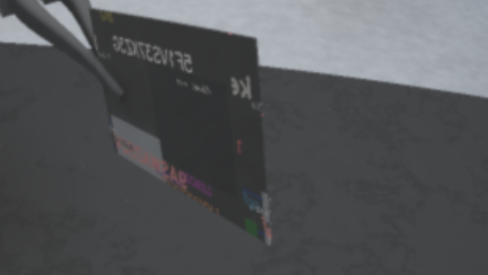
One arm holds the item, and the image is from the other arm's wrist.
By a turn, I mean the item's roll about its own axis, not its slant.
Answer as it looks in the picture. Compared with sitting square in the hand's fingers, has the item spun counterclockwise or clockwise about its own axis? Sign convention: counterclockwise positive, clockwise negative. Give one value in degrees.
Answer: -2
